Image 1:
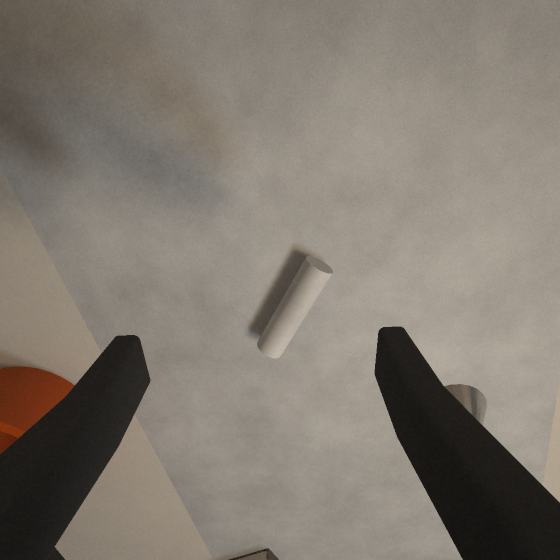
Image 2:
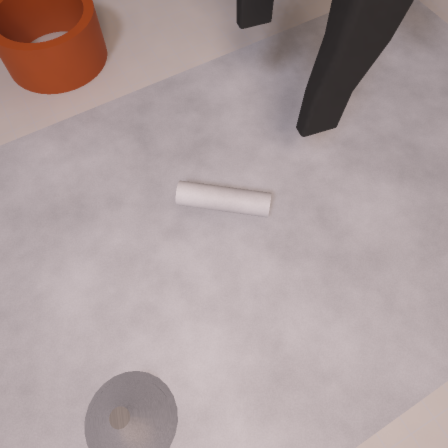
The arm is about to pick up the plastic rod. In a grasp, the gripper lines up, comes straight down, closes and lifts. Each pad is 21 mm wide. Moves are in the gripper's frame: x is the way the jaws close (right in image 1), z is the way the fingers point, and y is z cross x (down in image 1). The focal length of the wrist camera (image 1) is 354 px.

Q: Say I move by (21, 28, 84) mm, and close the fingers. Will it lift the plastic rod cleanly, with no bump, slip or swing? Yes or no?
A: No

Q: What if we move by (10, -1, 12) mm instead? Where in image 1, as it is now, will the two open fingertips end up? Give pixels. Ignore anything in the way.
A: (182, 336) and (396, 329)

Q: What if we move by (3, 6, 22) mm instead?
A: (172, 338) and (368, 332)
